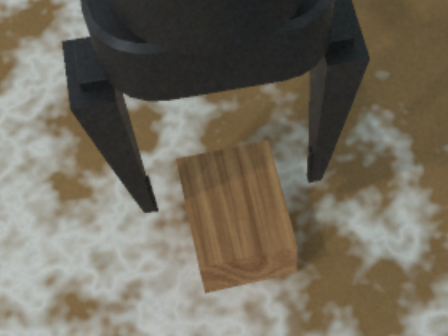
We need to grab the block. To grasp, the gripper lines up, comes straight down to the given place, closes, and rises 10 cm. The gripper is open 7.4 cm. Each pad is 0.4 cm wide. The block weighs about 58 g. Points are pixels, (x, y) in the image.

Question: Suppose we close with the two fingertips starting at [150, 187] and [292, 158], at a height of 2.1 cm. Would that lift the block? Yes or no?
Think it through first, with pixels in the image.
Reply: Way in: clear.
The fingers overlap it by 1.3 cm from their tips.
Width at the pads: 4.6 cm
Once gripped, the pads press on it head-on.
Weight: about 58 g
Center of mass: [237, 216], 2.4 cm horizontally from the middle of where it's gripped
The pads can hold that.
Answer: Yes
